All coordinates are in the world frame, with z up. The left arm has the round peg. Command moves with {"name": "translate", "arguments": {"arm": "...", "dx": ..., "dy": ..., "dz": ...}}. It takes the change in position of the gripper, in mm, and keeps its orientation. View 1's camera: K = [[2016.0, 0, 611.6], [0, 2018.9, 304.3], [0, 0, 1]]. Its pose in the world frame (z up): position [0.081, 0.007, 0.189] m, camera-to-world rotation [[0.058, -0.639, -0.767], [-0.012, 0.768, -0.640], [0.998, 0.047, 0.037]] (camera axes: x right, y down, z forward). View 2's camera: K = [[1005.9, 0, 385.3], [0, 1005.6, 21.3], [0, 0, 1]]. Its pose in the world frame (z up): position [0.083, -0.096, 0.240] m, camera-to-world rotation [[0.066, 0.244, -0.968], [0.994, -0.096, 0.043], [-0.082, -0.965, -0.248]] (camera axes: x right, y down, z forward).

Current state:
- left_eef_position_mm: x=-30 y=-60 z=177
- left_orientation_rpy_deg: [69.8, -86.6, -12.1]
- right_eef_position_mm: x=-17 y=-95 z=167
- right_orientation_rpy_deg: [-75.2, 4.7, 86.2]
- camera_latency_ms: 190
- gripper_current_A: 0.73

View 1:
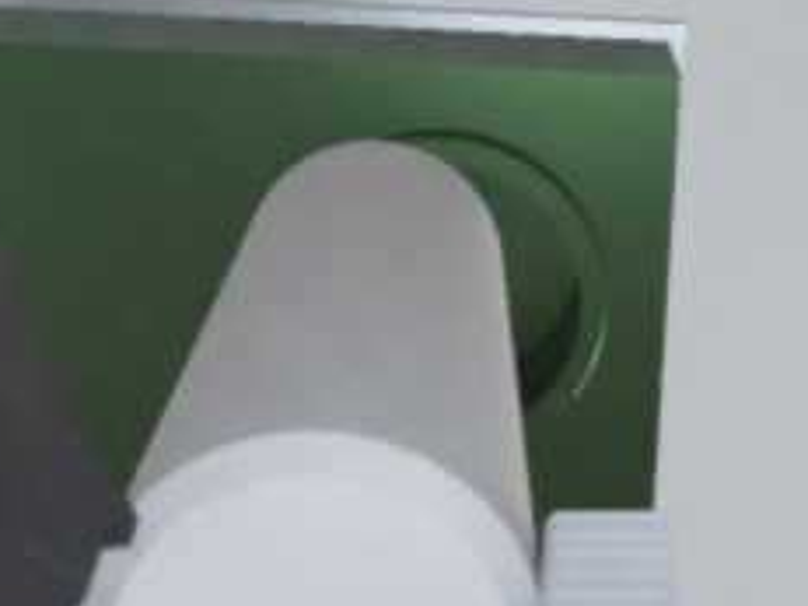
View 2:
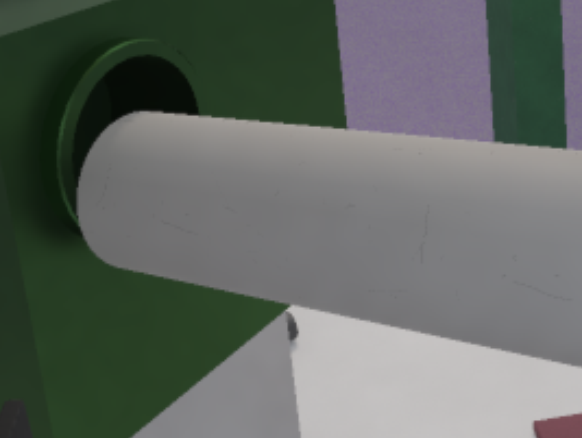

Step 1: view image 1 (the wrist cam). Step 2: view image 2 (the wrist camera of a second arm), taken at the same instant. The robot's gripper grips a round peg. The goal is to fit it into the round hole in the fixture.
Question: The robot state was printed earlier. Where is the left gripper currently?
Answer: x=-30 y=-60 z=177
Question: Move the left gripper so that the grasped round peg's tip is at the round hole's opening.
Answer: {"name": "translate", "arguments": {"arm": "left", "dx": -4, "dy": 2, "dz": 7}}
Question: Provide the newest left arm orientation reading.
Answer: [69.8, -86.6, -12.1]
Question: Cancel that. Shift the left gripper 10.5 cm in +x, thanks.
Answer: {"name": "translate", "arguments": {"arm": "left", "dx": 105, "dy": 0, "dz": 0}}
